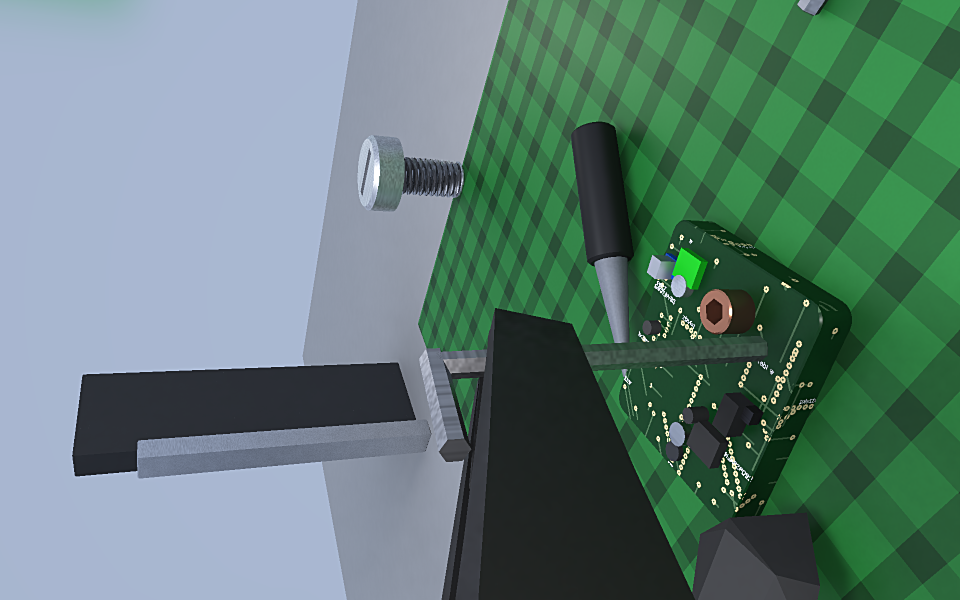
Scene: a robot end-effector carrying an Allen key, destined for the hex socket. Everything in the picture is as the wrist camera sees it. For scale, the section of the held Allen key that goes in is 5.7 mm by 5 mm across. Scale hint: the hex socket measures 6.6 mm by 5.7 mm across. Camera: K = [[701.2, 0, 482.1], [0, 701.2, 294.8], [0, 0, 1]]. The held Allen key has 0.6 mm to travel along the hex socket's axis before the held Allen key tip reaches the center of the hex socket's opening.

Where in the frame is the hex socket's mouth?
x=714, y=311

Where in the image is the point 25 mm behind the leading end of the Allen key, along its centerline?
x=659, y=353

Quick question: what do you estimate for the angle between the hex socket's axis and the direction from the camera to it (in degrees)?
48

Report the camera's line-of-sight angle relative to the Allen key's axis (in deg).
57

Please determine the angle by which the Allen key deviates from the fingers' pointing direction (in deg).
76

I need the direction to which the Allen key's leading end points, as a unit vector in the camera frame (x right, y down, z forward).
[0.98, -0.03, 0.20]

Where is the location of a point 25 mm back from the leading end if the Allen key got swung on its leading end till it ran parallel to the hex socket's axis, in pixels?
x=672, y=351

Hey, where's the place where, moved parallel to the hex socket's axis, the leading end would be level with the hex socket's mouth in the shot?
x=764, y=348

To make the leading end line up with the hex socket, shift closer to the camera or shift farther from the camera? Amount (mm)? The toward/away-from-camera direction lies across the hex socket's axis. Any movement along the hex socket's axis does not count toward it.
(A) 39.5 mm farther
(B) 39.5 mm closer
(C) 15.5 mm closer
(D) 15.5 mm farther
D

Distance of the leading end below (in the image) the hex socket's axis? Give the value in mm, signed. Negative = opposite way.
8.9

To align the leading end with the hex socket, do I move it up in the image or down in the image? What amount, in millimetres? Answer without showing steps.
8.9 mm up

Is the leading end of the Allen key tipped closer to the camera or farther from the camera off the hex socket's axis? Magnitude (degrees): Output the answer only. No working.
12 degrees closer

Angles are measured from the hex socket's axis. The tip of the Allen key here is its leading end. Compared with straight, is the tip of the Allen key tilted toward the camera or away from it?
The tip is tilted 12° toward the camera.

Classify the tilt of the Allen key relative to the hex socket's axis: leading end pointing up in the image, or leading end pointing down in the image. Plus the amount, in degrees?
1 degree up
